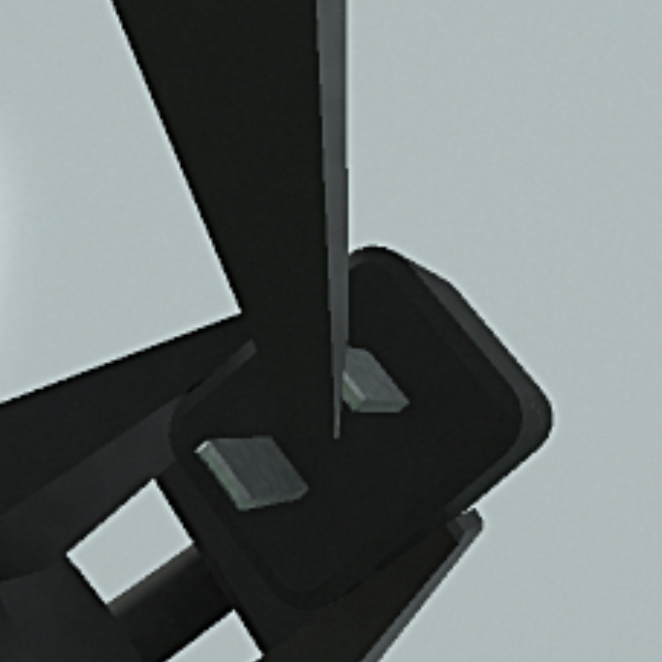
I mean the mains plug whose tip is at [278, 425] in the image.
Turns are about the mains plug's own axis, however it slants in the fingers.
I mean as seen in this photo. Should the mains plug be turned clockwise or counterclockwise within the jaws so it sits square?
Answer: clockwise
